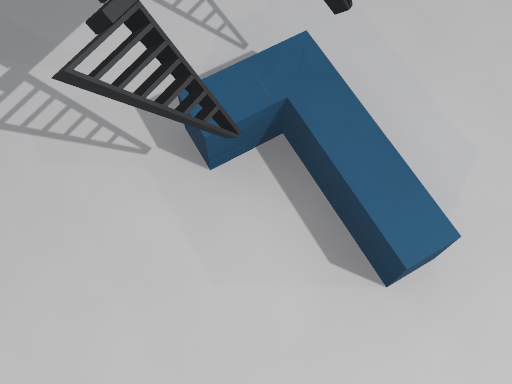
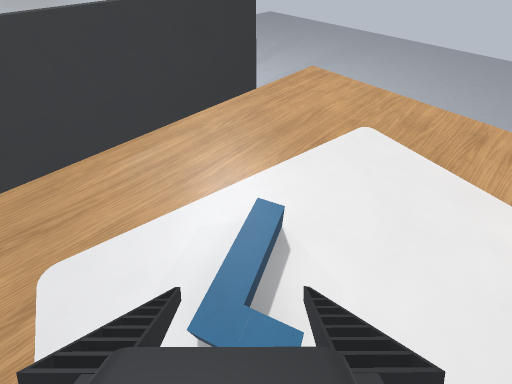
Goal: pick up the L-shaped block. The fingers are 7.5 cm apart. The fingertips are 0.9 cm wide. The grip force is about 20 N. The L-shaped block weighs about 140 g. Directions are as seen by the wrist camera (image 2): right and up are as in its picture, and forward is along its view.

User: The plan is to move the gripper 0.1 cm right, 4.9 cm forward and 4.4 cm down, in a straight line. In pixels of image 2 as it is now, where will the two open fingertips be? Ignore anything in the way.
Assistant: (201, 318) and (291, 318)

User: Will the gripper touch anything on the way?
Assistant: Yes.
